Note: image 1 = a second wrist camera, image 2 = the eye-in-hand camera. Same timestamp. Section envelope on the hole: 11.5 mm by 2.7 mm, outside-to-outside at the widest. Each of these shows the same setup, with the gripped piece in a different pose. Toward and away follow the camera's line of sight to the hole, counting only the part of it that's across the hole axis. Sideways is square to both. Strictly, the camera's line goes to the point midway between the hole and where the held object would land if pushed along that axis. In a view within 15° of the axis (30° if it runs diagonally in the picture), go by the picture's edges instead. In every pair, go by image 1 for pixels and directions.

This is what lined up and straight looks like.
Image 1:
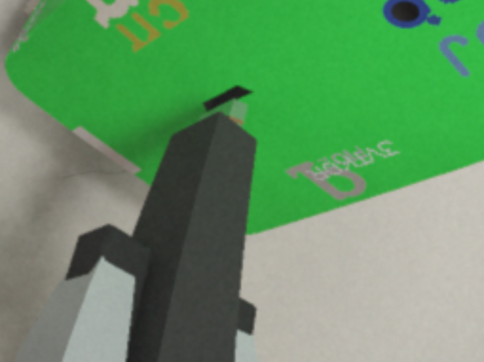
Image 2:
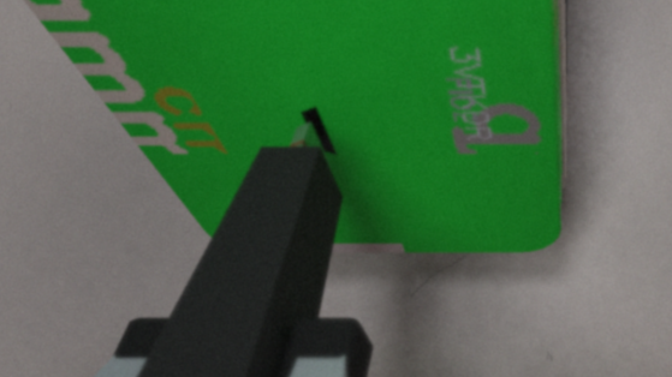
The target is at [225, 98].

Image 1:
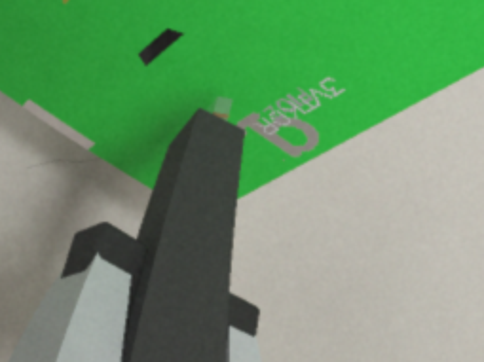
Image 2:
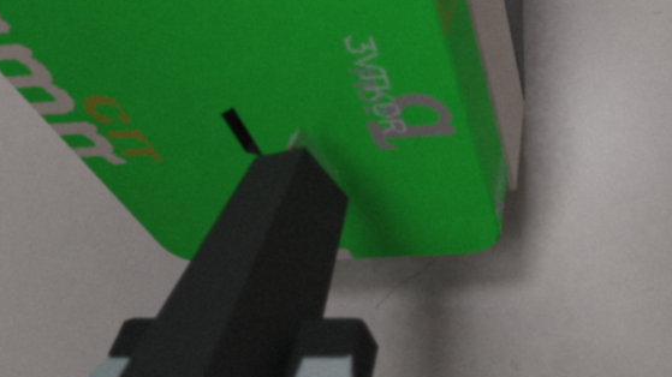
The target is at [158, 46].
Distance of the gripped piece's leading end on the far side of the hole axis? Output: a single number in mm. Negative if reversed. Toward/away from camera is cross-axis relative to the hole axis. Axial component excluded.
6

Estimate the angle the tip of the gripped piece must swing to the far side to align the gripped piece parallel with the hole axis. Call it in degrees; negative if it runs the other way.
0
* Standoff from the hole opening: 5 mm

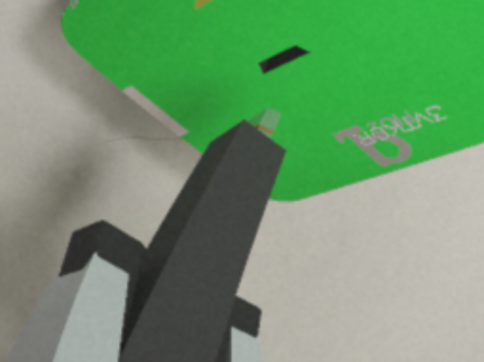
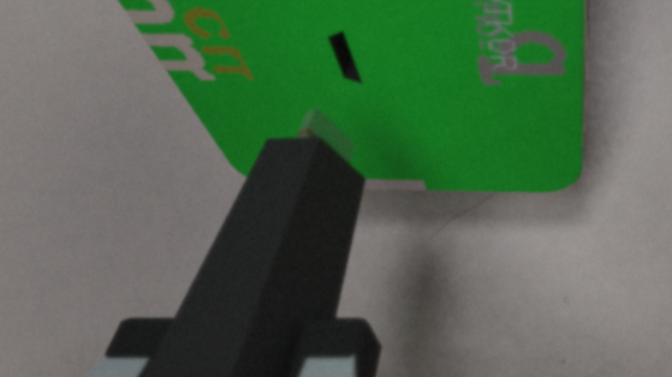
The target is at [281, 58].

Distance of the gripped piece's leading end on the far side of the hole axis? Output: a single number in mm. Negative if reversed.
2

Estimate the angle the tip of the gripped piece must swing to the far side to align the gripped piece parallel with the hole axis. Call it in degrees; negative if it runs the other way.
4
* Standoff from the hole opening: 12 mm

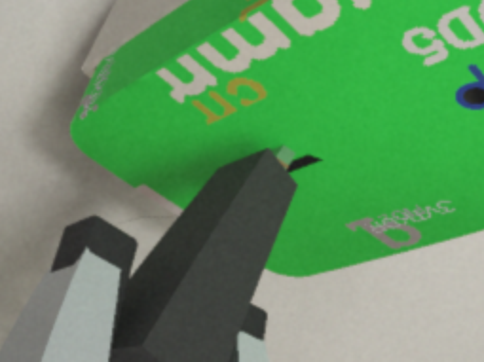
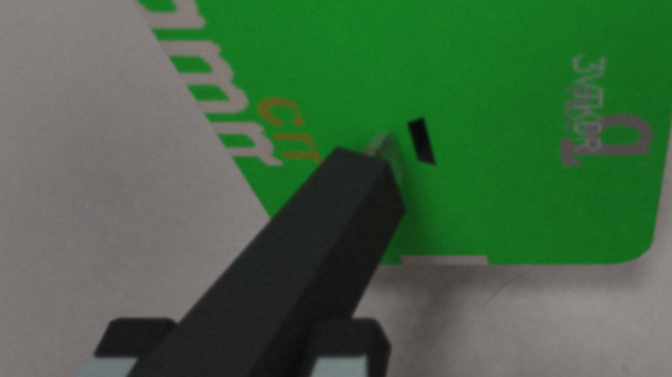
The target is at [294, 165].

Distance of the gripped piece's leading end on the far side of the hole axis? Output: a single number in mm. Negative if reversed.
-2

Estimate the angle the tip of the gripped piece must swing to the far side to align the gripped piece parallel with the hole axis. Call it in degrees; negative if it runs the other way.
-12
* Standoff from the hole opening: 1 mm

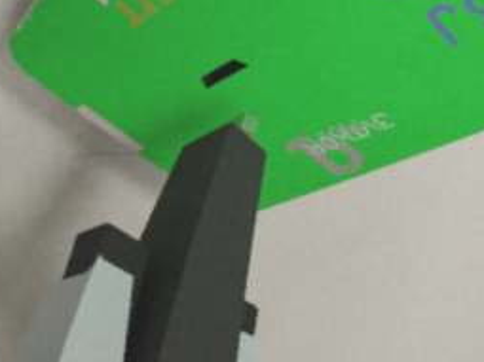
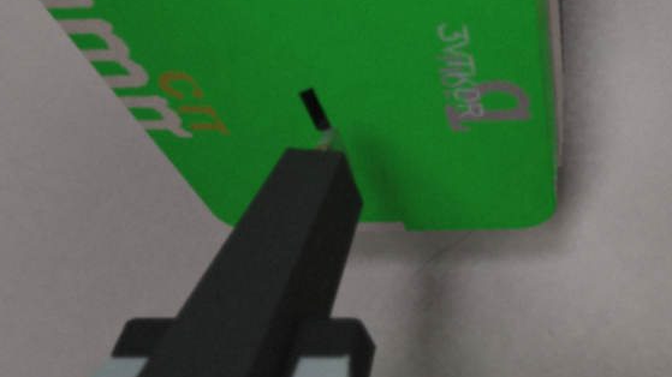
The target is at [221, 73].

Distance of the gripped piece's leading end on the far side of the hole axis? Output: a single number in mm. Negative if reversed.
3

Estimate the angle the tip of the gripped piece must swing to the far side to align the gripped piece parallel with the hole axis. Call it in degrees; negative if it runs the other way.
-5
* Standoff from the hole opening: 7 mm

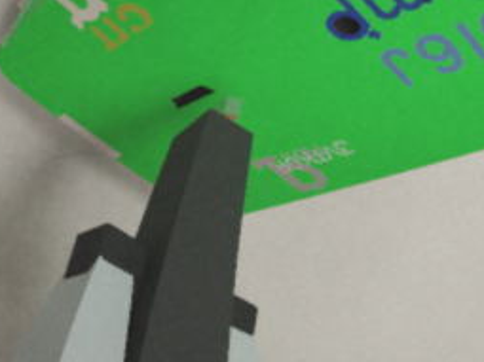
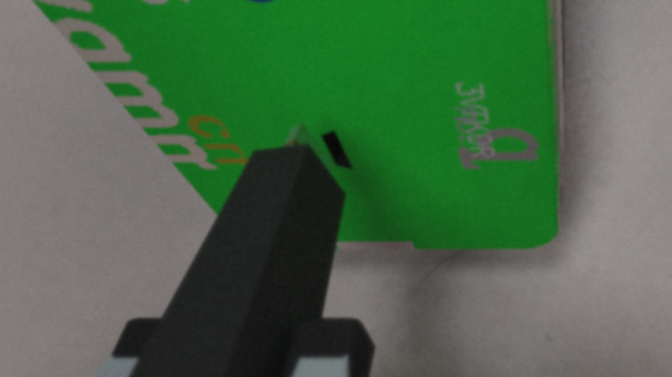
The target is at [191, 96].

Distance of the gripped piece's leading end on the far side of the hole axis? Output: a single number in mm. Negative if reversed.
-9

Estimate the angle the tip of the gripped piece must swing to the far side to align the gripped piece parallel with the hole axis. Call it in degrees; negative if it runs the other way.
-3
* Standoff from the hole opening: 6 mm
